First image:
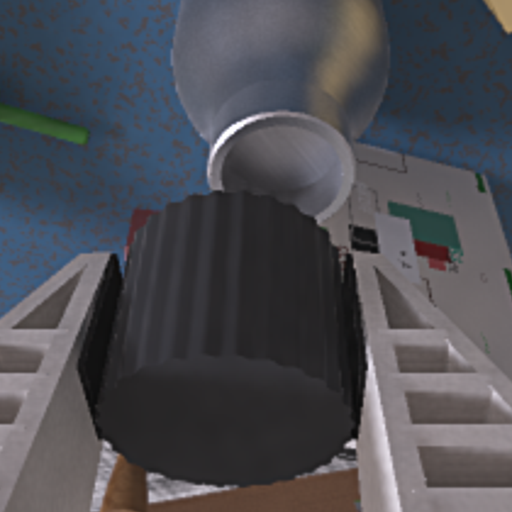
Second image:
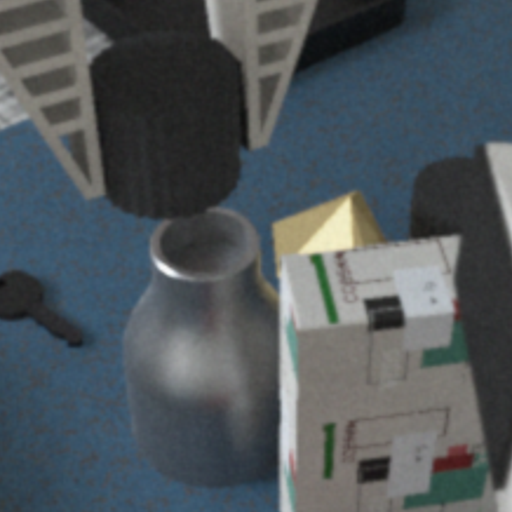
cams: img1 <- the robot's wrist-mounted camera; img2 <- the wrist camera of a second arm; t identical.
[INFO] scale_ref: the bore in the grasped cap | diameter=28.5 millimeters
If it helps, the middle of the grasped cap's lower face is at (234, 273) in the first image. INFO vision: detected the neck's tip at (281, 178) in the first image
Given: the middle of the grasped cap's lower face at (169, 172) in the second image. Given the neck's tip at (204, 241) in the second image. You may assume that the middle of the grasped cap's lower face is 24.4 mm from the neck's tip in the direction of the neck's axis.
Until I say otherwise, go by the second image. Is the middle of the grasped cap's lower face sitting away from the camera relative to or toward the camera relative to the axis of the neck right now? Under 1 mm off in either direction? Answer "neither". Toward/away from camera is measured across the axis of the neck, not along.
Toward
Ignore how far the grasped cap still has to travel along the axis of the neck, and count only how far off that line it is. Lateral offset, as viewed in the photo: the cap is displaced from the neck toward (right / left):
Left
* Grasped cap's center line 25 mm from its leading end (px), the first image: (227, 407)
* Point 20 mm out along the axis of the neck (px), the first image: (282, 256)
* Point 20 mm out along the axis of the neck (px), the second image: (200, 178)
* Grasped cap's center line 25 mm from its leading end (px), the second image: (162, 85)
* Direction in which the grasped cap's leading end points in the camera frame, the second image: [0.04, 0.72, 0.69]
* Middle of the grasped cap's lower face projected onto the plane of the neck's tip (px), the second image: (175, 249)
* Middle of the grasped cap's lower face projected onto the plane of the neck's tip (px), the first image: (240, 176)
